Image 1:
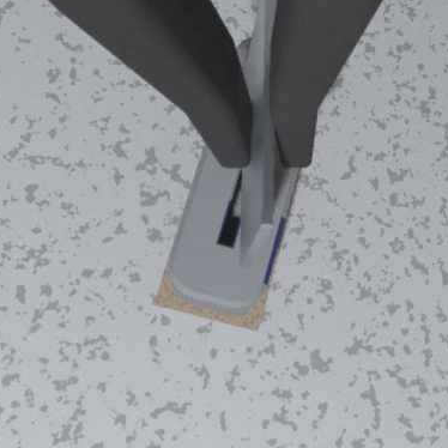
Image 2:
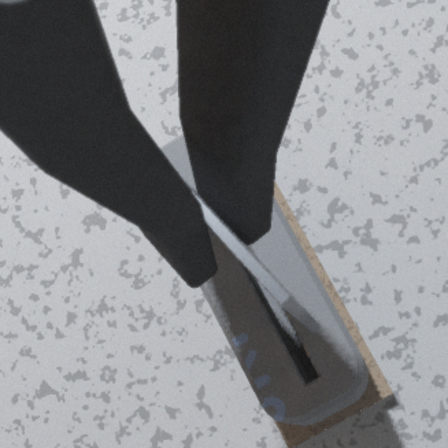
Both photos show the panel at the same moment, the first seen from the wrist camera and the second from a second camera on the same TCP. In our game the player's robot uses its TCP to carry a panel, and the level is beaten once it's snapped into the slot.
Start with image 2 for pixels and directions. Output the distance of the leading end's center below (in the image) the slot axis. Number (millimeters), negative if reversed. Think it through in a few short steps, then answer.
Leading end at (240, 246), slot at (257, 278)
Gap along the axis ≈ 5.2 mm
Pushed straight in, it lands at (245, 252)
Its miss has a component of 26.7 px up in the image
Scale that way ≈ 4.0 px/mm
Offset = 26.7 / 4.0 = 6.7 mm
Answer: -6.7
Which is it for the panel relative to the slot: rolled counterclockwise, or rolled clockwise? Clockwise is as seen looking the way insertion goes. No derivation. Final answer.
Counterclockwise
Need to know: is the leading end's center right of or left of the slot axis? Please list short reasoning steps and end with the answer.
Leading end at (240, 246), slot at (257, 278)
Gap along the axis ≈ 5.2 mm
Pushed straight in, it lands at (245, 252)
Its miss has a component of 12.2 px left
Scale that way ≈ 3.97 px/mm
Offset = 12.2 / 3.97 = 3.1 mm
Answer: Left
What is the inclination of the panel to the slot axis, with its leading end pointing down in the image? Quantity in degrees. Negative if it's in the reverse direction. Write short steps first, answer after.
Leading end at (240, 246)
20 mm back along its center line: (215, 221)
If it were straight, that would be at (215, 216)
The difference has a component of 4.1 px down in the image
At about 4.74 px/mm, that's 4.1 / 4.74 = 0.9 mm
Its top leans asin(0.9 / 20) = 3° that way, so its leading end points up in the image
Answer: -3
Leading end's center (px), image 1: (246, 166)
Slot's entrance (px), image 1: (253, 149)
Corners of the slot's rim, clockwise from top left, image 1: (272, 60), (284, 64), (232, 246), (218, 242)
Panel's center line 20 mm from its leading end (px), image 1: (256, 134)
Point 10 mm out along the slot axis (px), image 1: (256, 135)
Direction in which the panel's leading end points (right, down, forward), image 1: [-0.26, 0.20, 0.95]
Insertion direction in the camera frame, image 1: [-0.23, 0.17, 0.96]
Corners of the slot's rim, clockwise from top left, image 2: (200, 186), (212, 178), (319, 376), (305, 384)
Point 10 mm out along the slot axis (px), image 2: (247, 267)
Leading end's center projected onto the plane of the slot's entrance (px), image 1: (244, 172)
